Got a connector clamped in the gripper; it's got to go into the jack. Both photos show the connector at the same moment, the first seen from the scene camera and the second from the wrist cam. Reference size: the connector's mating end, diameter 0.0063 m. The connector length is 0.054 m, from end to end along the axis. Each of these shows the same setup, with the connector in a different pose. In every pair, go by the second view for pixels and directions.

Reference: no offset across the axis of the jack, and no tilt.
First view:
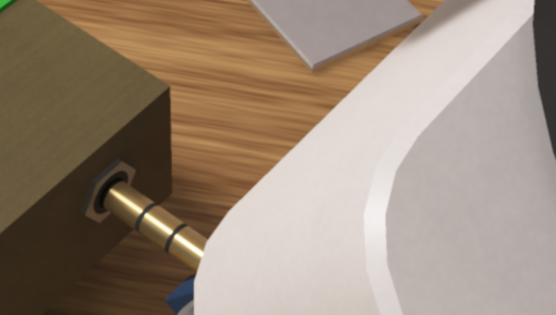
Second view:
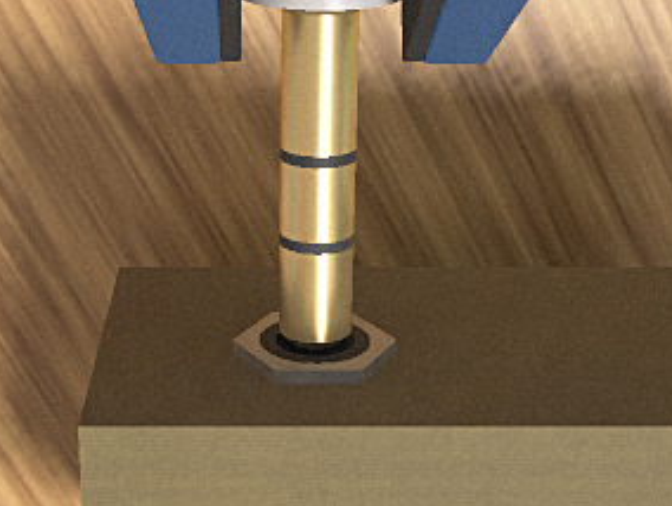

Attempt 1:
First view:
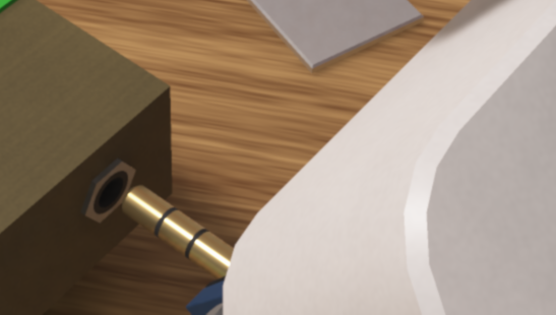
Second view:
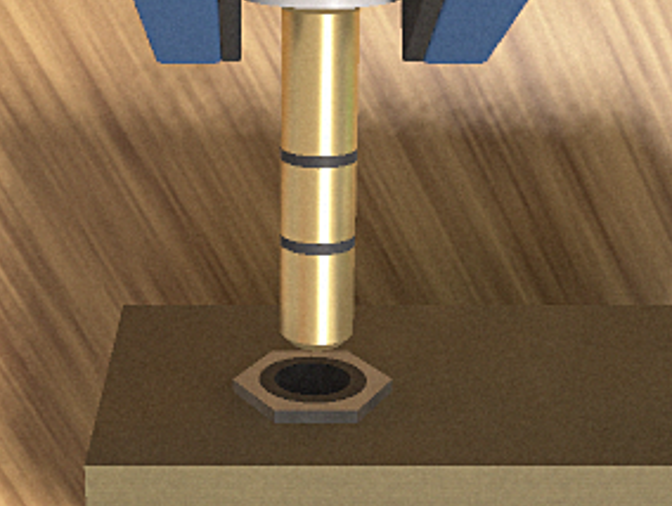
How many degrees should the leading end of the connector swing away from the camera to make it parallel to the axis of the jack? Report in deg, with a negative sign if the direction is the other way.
0
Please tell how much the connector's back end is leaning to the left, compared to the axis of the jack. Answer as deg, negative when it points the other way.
0
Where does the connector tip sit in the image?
[316, 340]

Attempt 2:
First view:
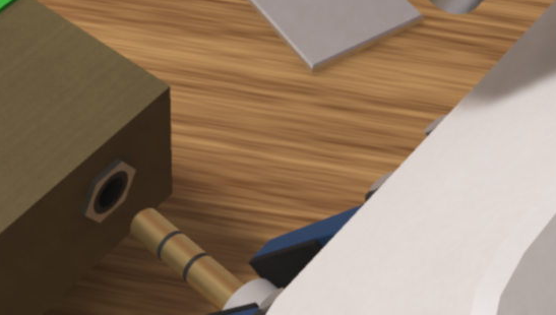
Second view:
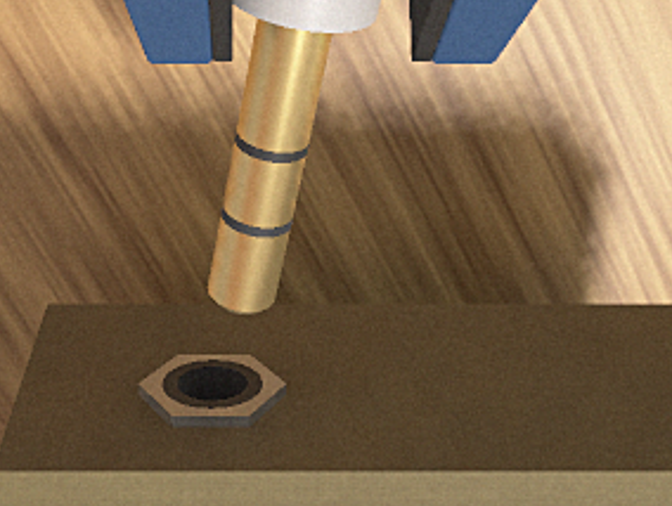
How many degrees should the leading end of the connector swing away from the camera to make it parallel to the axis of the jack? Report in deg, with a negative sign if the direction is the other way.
-10
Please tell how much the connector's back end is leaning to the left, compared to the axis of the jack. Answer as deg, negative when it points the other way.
-9
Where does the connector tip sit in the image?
[239, 300]
